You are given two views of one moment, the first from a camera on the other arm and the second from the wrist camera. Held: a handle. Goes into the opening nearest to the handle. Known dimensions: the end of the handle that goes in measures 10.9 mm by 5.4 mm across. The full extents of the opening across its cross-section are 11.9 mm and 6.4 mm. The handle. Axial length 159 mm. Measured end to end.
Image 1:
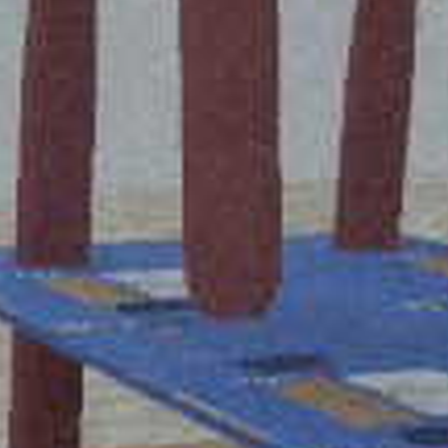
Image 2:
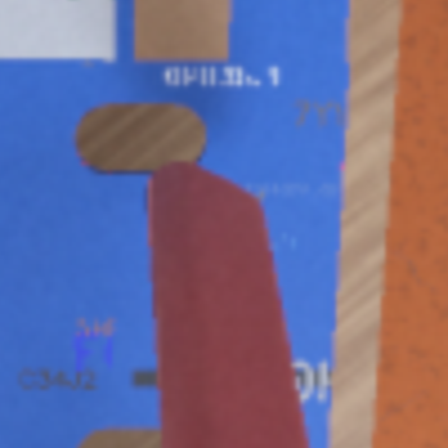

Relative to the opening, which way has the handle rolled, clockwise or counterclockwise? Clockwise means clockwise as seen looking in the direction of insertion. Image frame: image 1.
Clockwise
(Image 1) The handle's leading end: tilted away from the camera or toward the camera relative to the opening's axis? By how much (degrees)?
Toward, 7°
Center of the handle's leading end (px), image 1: (233, 317)
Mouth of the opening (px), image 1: (286, 363)
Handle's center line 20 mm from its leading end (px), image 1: (230, 134)
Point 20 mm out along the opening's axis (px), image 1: (300, 184)
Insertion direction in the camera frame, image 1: [-0.04, 0.96, 0.28]
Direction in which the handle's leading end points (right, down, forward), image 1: [0.03, 0.99, 0.15]
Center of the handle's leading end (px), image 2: (203, 187)
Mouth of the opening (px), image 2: (140, 140)
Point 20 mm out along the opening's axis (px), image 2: (144, 193)
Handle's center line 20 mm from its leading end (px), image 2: (215, 283)
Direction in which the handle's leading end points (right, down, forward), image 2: [0.00, -0.55, 0.83]
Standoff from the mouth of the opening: 4.9 mm
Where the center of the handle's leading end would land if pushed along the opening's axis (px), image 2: (200, 174)
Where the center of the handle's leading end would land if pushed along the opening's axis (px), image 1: (230, 360)
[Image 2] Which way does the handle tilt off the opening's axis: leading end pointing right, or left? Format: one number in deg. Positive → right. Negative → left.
0
